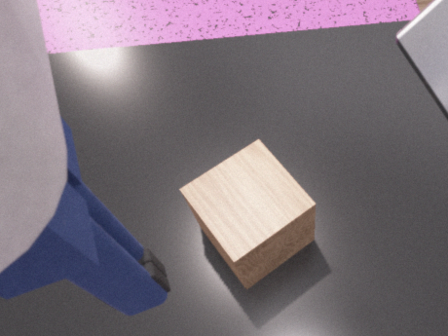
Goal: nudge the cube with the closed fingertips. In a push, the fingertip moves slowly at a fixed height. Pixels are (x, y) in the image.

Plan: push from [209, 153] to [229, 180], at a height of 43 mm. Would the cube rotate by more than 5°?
No

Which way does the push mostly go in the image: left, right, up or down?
down
